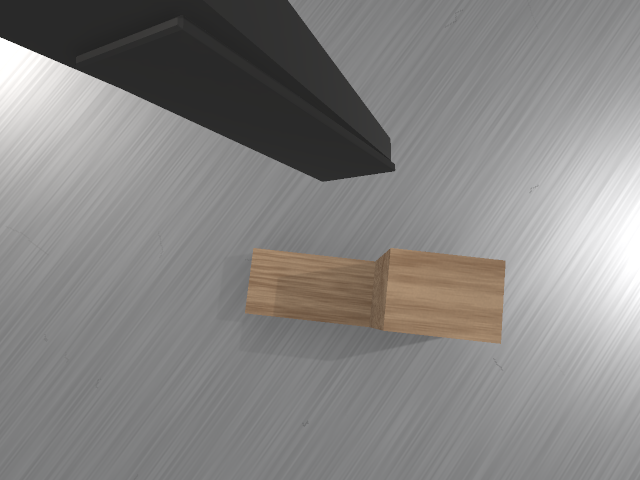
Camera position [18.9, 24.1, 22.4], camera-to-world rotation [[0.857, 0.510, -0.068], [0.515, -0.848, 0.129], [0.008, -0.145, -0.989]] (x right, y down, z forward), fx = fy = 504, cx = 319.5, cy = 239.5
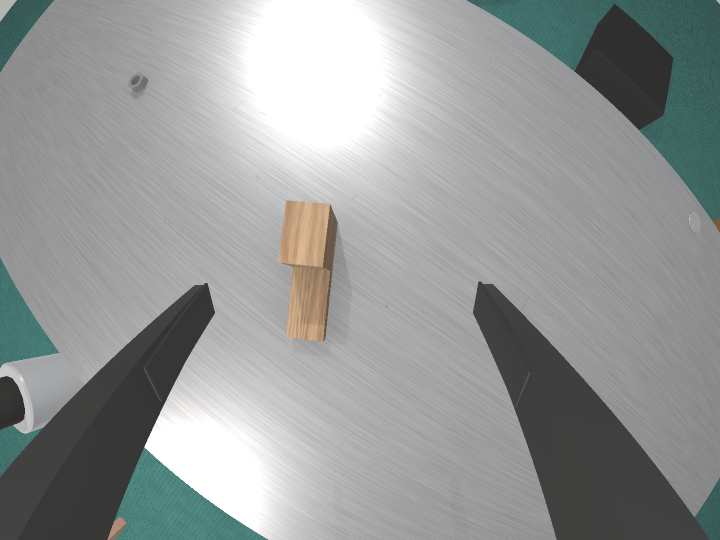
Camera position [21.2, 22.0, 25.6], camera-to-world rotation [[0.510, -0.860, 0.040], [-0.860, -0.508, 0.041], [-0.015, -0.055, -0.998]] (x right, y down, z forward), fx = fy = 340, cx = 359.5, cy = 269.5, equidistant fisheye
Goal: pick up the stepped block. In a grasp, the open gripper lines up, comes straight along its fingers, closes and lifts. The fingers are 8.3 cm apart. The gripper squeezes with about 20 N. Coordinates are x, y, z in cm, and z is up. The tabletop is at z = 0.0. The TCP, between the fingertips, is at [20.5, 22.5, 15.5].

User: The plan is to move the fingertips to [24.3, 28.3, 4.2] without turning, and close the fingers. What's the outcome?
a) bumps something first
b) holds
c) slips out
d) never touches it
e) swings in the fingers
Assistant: b

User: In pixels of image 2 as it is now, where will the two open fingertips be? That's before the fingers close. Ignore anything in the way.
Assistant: [246, 201] and [369, 198]

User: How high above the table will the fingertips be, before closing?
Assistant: 4.2 cm

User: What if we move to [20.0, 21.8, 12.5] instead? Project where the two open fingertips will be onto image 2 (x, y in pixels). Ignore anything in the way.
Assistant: [251, 315] and [459, 315]

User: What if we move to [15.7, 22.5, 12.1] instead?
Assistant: [199, 387] and [388, 396]

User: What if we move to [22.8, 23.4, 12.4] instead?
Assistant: [255, 237] and [459, 235]

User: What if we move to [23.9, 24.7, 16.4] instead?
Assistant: [201, 170] and [473, 163]
